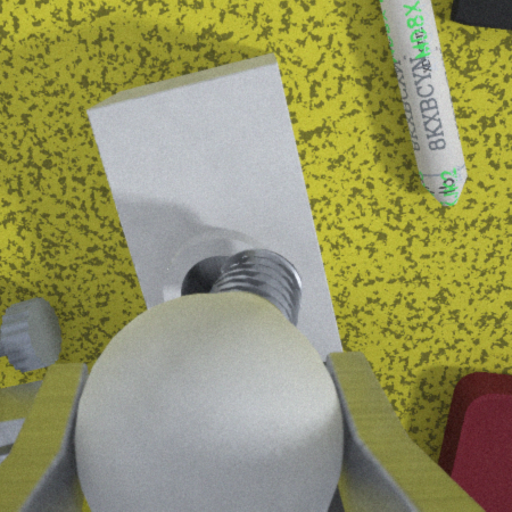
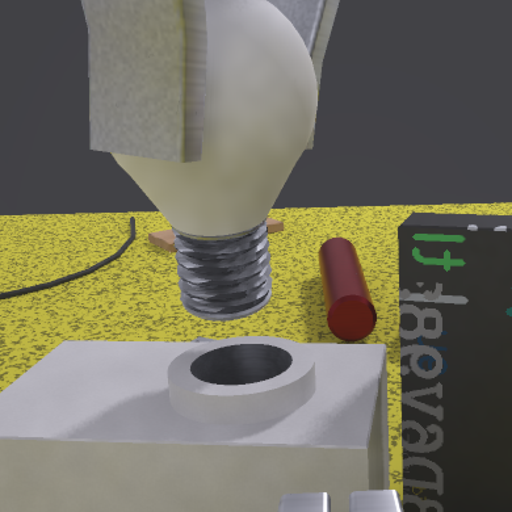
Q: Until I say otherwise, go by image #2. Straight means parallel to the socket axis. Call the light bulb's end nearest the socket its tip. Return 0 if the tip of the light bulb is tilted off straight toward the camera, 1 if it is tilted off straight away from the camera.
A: 1
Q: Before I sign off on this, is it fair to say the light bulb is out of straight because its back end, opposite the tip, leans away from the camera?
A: No
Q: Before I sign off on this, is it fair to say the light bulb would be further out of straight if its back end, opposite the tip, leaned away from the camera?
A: No
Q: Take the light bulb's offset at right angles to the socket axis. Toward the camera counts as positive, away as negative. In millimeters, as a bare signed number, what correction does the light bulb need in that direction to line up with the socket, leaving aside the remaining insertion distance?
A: 16
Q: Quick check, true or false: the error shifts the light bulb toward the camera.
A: False
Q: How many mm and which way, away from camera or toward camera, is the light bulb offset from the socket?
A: 16 mm away from the camera.
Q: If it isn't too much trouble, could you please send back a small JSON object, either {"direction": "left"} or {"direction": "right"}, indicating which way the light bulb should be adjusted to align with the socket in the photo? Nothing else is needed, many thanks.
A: {"direction": "right"}
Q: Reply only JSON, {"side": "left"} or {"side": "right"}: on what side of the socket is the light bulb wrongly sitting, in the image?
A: {"side": "left"}
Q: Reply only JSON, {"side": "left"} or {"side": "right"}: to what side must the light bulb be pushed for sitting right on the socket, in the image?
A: {"side": "right"}
